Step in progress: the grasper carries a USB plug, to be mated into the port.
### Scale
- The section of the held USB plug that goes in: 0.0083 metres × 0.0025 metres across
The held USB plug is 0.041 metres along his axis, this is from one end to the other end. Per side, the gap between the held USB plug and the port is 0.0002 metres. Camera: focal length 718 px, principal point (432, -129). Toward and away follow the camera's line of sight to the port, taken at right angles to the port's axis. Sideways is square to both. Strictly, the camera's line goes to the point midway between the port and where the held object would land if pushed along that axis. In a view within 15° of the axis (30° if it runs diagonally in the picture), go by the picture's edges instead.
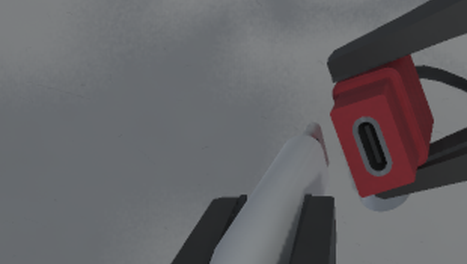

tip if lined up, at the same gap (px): (372, 146)
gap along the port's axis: 0.2 mm
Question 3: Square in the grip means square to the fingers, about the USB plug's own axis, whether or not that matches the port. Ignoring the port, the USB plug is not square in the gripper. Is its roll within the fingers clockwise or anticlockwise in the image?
Anticlockwise
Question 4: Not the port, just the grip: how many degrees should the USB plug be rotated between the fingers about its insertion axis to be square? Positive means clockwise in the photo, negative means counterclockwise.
12°
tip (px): (318, 145)
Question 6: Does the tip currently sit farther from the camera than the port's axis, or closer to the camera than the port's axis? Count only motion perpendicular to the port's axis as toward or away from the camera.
farther
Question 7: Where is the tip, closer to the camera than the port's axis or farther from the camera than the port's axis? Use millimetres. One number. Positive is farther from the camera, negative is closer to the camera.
3.6
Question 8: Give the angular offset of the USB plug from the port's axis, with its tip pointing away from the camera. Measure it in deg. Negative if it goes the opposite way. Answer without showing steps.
-1
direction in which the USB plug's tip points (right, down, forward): [0.10, -0.07, 0.99]
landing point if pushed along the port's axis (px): (318, 144)
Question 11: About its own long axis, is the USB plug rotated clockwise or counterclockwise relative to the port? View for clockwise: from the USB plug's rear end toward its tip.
clockwise
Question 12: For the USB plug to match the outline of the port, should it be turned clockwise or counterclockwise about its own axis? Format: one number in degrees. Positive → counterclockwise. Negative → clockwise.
7
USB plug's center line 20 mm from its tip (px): (281, 210)
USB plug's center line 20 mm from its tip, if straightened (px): (285, 209)
